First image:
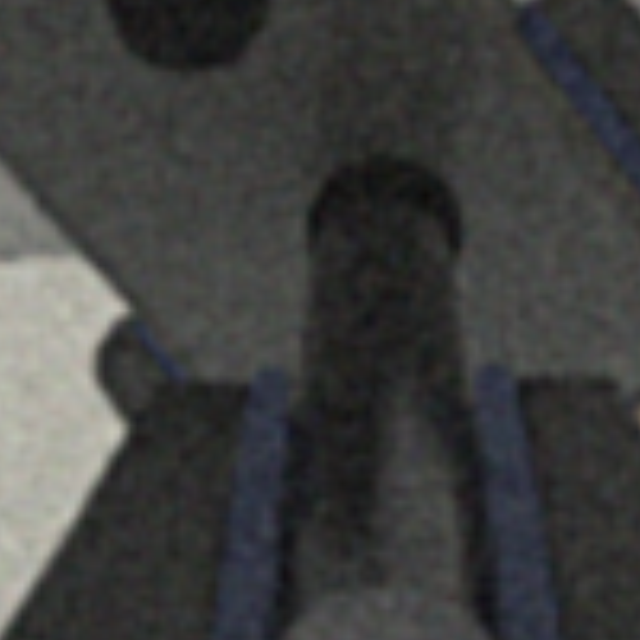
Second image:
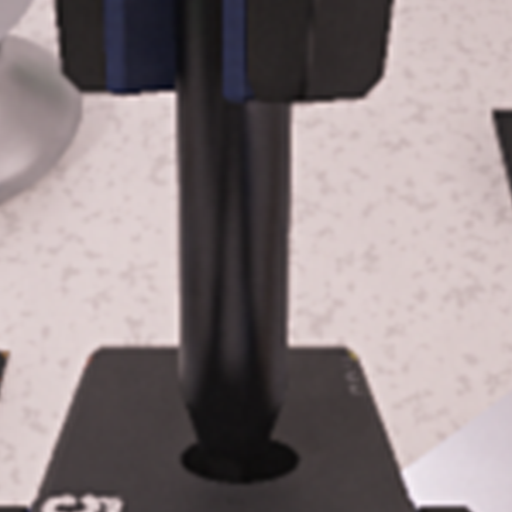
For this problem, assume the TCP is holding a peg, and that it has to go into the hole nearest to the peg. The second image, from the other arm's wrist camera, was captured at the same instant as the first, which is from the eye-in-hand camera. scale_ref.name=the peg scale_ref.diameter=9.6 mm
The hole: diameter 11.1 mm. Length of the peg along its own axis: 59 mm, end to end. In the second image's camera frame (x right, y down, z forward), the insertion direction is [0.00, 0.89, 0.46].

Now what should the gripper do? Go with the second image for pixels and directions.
Shift the peg 0.6 mm right. Then guide it straight in.
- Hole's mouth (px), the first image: (385, 230)
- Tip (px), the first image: (381, 244)
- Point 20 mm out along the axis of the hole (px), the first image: (387, 330)
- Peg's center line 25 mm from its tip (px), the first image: (382, 379)
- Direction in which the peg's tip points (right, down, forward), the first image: [-0.01, -0.40, 0.91]
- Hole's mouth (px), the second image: (239, 458)
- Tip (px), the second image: (233, 446)
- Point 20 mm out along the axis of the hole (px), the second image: (241, 243)
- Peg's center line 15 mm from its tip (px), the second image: (233, 285)
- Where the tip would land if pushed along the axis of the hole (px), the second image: (233, 459)
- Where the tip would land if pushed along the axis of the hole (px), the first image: (380, 238)
